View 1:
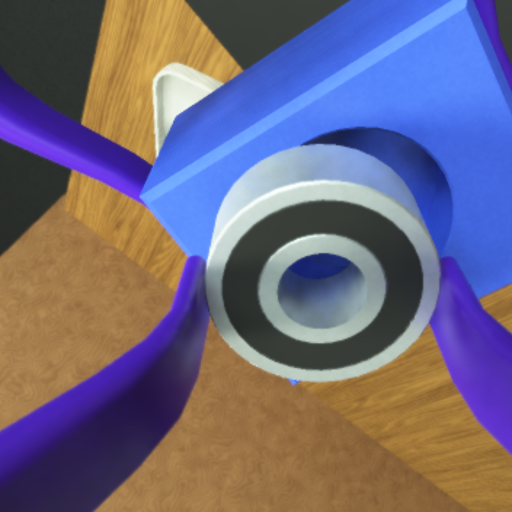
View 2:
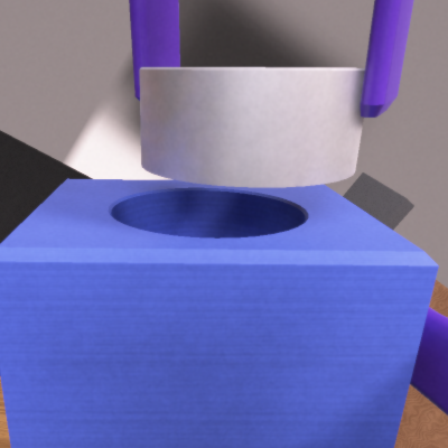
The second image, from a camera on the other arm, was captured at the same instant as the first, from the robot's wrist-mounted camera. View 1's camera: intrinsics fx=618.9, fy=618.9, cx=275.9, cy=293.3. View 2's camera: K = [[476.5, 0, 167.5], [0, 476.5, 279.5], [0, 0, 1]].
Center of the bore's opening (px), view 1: [355, 225]
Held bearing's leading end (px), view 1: [317, 245]
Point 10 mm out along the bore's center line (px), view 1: [360, 251]
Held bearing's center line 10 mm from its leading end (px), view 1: [320, 274]
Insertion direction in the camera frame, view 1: [0.01, -0.55, 0.83]
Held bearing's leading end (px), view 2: [244, 164]
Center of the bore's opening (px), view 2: [207, 208]
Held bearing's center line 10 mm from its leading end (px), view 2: [249, 104]
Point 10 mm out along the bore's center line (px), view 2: [209, 155]
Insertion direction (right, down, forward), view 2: [-0.01, 0.92, 0.39]
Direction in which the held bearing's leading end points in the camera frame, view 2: [0.00, 0.91, 0.40]
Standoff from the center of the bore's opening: 9 mm
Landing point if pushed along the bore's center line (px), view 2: [241, 214]
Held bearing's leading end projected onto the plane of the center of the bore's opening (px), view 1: [315, 221]

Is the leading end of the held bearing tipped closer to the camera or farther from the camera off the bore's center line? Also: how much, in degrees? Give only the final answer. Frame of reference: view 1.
1° farther

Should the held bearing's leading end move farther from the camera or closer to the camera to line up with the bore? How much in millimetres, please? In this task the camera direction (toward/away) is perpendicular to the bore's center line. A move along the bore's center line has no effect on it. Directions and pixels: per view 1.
2 mm farther

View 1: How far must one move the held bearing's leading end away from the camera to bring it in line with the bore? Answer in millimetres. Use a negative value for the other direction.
2

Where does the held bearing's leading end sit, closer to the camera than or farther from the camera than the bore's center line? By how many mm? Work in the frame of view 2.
4 mm closer

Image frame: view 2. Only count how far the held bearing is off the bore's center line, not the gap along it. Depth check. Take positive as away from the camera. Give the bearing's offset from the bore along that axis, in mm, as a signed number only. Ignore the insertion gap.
-4

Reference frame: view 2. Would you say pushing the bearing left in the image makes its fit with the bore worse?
No

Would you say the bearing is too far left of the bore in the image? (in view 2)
No
